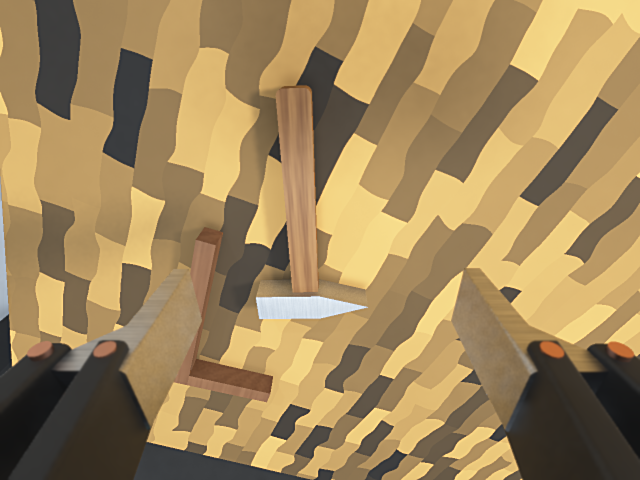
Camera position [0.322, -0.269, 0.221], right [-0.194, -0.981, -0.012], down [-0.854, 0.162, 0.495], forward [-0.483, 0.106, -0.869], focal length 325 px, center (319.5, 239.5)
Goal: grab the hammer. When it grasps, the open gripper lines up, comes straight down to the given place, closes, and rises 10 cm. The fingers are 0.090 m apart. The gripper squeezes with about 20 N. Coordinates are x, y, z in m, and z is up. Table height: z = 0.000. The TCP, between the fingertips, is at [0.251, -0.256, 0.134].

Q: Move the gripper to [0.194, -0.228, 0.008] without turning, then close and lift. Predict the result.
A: It's held firmly, and lifts cleanly.

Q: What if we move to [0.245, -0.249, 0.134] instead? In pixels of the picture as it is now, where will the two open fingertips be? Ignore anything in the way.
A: [184, 312] and [437, 312]

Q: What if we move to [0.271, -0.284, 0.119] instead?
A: [262, 213] and [525, 211]
